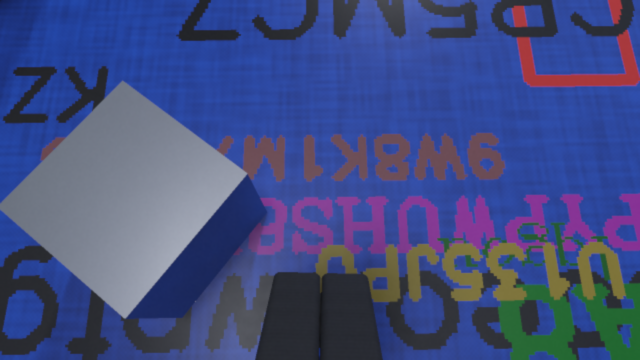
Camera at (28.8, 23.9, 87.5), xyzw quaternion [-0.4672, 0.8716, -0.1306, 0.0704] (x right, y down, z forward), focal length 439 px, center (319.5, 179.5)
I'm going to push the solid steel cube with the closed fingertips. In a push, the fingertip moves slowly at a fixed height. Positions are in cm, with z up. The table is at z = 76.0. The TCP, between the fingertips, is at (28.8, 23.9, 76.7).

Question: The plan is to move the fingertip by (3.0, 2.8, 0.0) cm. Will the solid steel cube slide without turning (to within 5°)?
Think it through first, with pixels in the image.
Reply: The push goes from (320, 314) to (154, 273).
In the image, it goes mostly left.
The center of mass is at (155, 210). Projected to the push's height, it's at (169, 219).
The push's line passes below the center of mass.
Pushing left, below the center of mass, turns it clockwise.
Answer: No

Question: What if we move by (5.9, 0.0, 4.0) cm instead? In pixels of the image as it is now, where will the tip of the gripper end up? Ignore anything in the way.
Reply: (140, 30)

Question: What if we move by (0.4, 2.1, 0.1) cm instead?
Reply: (234, 350)

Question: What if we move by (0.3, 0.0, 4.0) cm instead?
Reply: (308, 295)

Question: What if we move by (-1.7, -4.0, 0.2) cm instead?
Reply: (501, 279)
